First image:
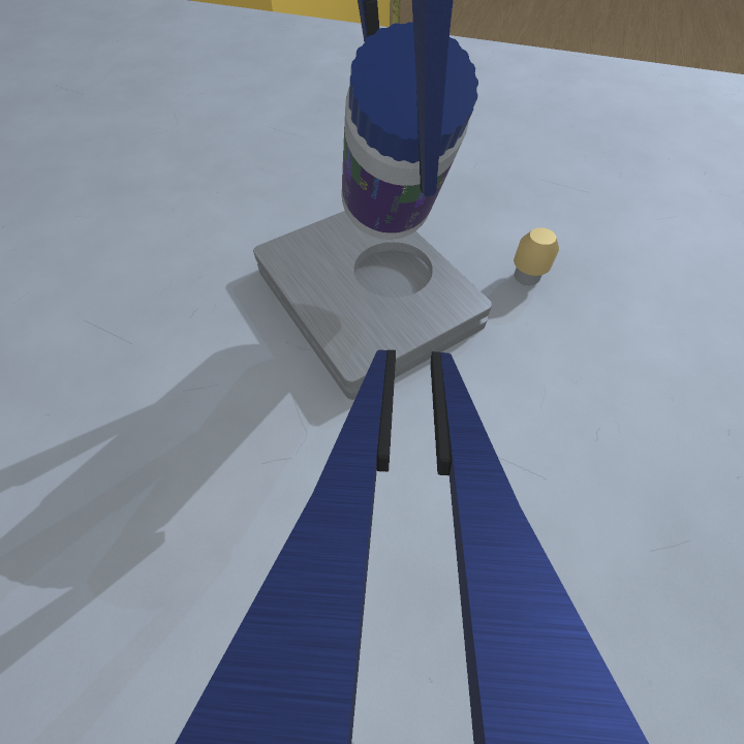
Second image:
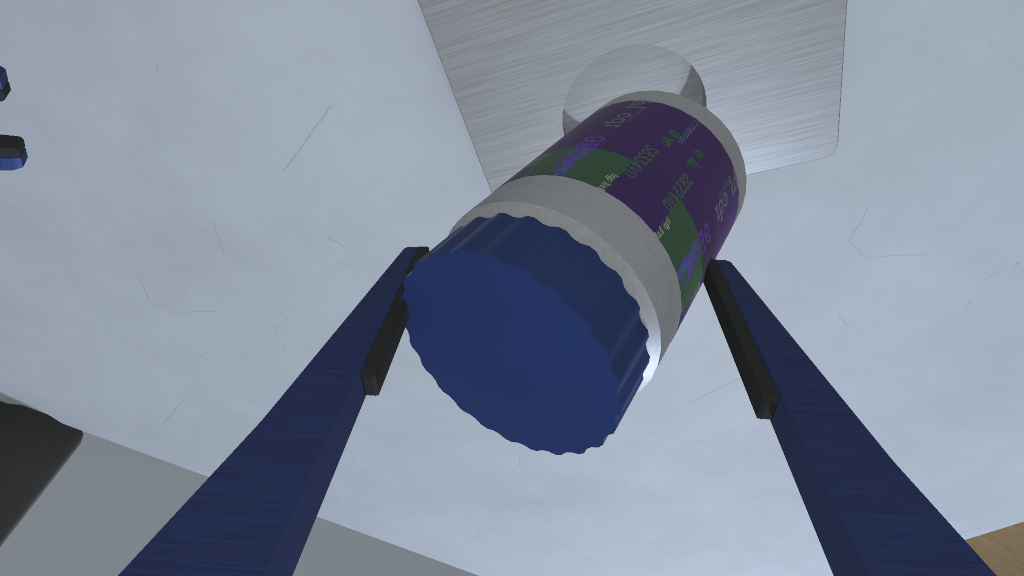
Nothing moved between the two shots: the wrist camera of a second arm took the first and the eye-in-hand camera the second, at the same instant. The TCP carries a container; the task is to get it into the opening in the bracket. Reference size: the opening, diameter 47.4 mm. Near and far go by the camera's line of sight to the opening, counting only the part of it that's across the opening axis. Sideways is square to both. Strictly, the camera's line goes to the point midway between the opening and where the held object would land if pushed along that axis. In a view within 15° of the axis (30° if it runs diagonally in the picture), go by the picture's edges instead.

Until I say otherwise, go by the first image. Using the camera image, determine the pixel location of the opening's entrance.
(393, 268)

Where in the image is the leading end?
(386, 198)

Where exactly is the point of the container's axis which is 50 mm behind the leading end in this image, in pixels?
(402, 132)

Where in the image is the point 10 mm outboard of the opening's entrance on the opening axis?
(393, 255)

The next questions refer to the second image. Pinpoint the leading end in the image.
(655, 176)

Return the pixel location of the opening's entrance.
(633, 117)

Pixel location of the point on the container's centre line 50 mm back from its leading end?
(569, 278)

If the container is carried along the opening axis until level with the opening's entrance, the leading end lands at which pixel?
(637, 103)

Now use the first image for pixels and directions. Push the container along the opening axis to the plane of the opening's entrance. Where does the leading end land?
(385, 269)

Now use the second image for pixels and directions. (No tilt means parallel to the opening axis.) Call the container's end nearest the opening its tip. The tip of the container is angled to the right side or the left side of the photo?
It is angled to the right side.

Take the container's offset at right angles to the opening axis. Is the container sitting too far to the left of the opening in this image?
No

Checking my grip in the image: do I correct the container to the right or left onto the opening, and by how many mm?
Left, 2.4 mm

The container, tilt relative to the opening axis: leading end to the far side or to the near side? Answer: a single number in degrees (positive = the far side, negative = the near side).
+11

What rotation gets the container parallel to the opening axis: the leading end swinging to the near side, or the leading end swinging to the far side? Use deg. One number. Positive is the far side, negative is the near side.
-11

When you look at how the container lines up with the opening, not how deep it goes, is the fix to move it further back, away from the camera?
Yes

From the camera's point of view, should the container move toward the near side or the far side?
Toward the far side.

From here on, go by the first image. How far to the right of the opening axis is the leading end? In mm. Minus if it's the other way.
-4.8

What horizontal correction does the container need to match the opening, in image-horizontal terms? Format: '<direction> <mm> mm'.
right 4.8 mm
